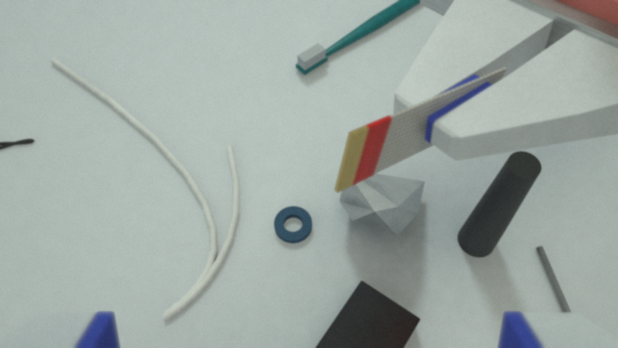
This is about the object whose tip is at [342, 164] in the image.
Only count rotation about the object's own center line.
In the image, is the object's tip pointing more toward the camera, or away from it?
toward
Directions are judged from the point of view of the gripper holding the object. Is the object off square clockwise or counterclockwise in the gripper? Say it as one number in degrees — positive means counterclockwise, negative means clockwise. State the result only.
7
